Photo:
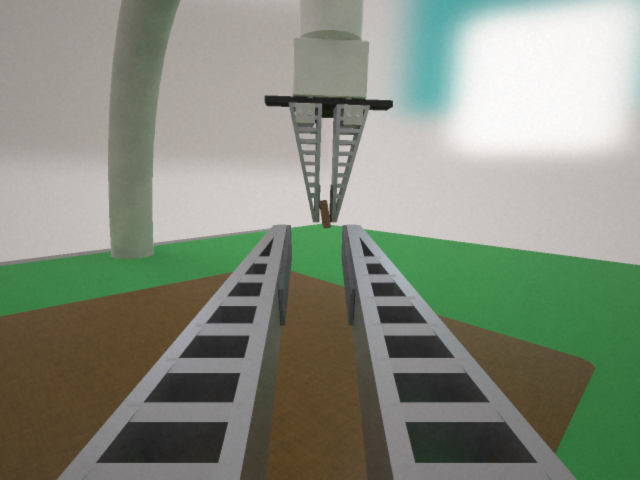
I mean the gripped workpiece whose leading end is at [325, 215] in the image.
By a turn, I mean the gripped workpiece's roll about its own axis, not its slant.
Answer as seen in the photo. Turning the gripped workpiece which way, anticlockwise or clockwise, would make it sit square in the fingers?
Clockwise

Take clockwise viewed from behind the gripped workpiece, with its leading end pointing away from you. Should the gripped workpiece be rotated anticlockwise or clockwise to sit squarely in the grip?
Anticlockwise

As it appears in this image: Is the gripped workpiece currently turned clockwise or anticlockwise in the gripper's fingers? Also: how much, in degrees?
10.2° anticlockwise

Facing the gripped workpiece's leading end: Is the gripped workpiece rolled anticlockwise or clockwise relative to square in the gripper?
Anticlockwise
